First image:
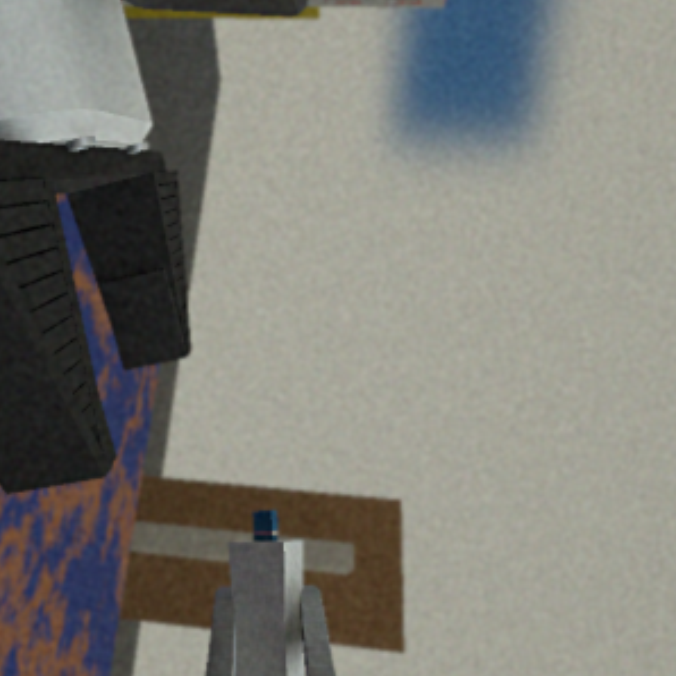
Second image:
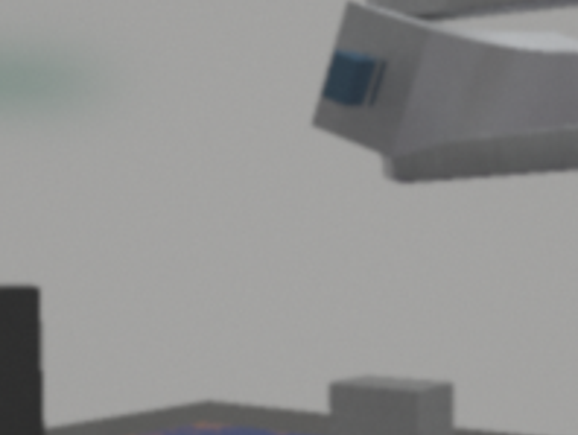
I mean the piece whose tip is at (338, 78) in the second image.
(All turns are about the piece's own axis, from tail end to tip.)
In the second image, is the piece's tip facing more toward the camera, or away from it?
toward

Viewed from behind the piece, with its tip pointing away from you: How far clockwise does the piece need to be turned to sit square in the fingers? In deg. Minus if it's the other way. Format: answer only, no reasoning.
26
